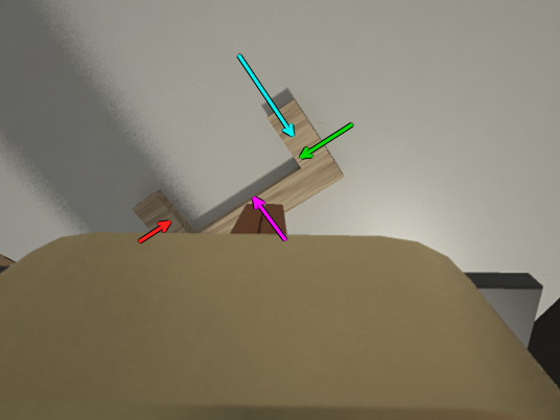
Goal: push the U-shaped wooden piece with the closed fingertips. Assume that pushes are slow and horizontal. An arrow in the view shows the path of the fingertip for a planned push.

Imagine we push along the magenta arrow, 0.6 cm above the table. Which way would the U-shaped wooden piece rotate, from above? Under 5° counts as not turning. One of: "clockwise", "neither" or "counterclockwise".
counterclockwise
